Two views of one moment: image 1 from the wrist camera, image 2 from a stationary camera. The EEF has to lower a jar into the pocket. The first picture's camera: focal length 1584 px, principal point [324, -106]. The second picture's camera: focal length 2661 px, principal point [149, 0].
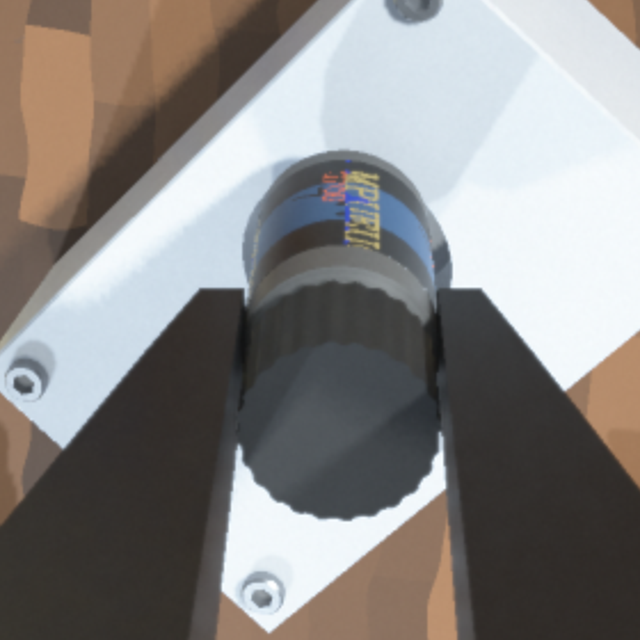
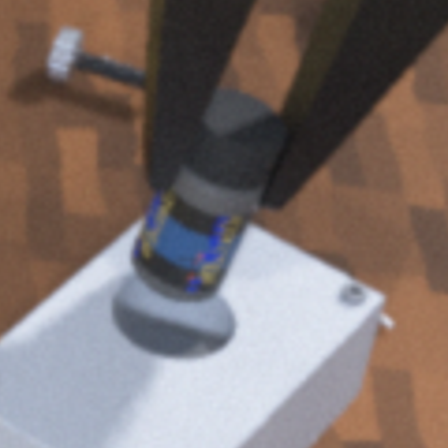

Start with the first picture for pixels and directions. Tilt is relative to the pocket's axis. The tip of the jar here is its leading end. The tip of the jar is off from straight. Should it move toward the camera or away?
toward
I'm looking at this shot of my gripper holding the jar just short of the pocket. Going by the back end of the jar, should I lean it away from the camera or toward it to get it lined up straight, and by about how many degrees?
Away from the camera, 4°
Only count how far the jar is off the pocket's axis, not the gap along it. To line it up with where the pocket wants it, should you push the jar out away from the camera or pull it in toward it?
Push out
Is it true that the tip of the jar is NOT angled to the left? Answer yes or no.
no
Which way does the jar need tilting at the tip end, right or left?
Right
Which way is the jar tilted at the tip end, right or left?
Left
